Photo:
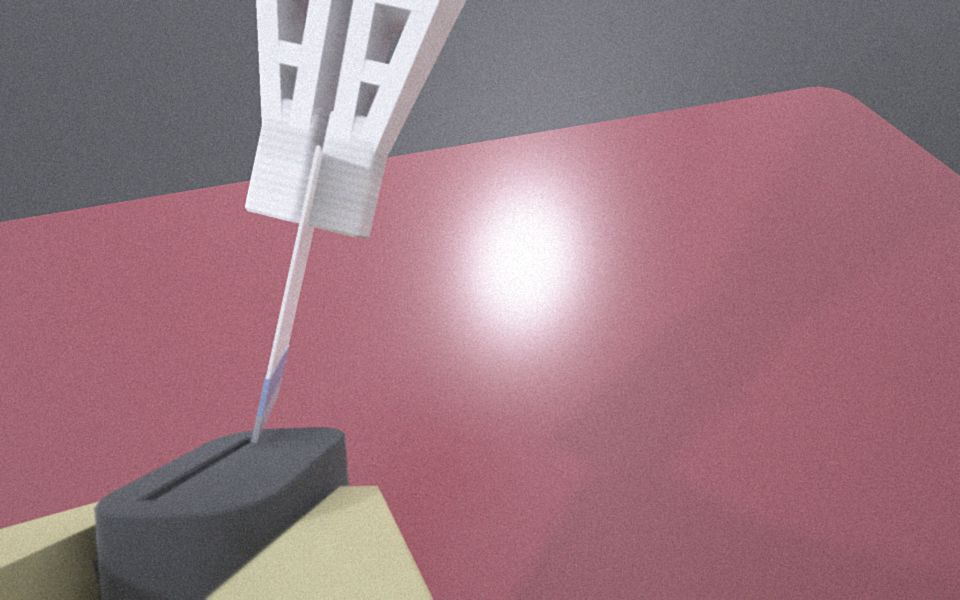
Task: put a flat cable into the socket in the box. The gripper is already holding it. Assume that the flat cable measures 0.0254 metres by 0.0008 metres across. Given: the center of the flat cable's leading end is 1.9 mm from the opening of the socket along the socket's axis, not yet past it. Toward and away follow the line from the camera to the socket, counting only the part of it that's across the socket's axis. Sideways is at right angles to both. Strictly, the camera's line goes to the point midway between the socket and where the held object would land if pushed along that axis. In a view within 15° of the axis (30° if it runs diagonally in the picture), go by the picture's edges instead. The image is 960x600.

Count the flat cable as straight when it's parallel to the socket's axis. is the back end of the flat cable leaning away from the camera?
no
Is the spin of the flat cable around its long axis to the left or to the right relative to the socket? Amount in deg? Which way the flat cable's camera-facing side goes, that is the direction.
Right, 17°
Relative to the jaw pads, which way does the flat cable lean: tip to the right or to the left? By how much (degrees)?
0°
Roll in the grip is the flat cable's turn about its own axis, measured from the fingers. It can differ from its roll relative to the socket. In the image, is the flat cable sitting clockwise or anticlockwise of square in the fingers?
anticlockwise
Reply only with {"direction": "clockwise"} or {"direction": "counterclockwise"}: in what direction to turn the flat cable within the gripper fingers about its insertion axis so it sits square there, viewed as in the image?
{"direction": "clockwise"}
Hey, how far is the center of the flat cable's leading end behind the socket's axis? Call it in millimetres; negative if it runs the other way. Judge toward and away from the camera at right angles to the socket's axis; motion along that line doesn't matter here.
18
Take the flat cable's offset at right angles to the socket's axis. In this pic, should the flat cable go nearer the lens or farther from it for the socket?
Nearer
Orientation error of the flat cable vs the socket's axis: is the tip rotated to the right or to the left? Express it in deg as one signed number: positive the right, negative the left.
-15
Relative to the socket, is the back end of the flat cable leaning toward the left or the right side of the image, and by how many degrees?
Toward the right side, 15 degrees
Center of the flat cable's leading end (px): (266, 415)
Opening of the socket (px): (207, 463)
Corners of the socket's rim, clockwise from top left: (139, 499), (247, 437), (257, 437), (153, 499)
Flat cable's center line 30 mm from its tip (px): (303, 244)
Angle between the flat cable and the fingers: 0°
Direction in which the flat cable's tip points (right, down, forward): [-0.24, 0.97, 0.08]
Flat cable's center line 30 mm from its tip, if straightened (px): (253, 240)
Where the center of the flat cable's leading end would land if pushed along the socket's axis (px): (267, 426)
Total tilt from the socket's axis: 17°
